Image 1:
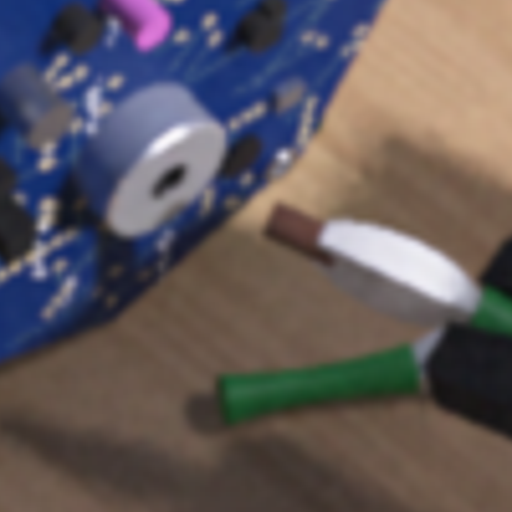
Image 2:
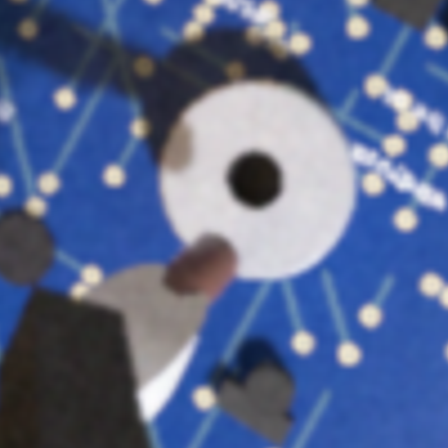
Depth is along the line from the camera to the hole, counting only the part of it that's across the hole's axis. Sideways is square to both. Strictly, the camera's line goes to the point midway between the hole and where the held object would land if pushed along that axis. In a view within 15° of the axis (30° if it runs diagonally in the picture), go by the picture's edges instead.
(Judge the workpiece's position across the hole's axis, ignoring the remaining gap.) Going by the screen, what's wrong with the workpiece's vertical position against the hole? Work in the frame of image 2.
It's low
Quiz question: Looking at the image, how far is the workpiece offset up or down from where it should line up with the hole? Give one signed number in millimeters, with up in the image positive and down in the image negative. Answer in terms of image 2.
-6.0 mm
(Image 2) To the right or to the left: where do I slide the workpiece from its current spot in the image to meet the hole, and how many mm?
To the right, 2.3 mm
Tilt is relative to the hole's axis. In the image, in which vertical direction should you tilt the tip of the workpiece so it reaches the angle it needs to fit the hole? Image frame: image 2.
Down
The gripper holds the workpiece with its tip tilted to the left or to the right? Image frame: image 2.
The tip is tilted to the right.
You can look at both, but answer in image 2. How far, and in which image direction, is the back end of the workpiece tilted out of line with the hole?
21° to the left
